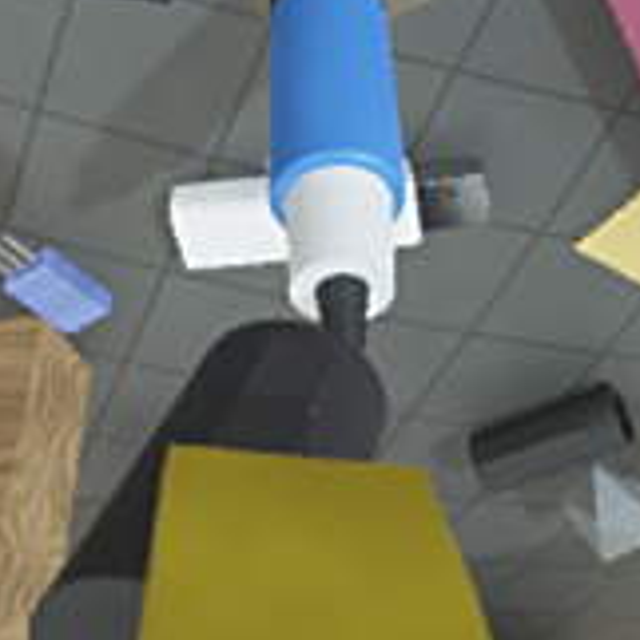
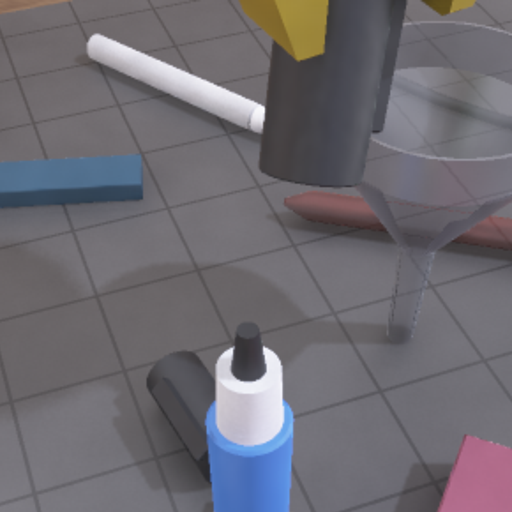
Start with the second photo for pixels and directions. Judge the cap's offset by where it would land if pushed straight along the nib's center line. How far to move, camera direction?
15 mm toward the camera.
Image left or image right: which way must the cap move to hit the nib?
Image left
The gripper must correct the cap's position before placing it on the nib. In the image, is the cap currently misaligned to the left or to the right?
To the right
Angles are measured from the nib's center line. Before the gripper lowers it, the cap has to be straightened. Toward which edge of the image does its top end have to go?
Left
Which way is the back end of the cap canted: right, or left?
It's canted right.
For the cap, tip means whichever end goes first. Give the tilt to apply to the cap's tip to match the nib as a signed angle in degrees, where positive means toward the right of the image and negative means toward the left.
+6°
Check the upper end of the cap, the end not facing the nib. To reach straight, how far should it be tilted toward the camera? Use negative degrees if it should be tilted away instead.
25°
